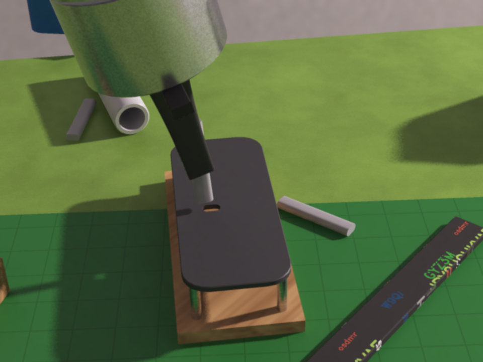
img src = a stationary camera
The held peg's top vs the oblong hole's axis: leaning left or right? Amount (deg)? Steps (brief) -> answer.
Lower end at [204, 200]
10 mm back along its center line: [202, 183]
If it were straight, that would be at [203, 184]
The difference has a component of 1.5 px left
At about 1.99 px/mm, that's 1.5 / 1.99 = 0.8 mm
Its top leans asin(0.8 / 10) = 5° that way, so its lower end points right
Final answer: Left, 5°
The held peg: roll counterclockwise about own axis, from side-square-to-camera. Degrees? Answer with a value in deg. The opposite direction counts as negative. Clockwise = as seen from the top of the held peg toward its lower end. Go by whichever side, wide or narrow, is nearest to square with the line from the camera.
9
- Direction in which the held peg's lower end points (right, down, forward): [0.10, 0.83, 0.54]
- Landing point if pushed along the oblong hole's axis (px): [205, 208]
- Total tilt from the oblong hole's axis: 5°
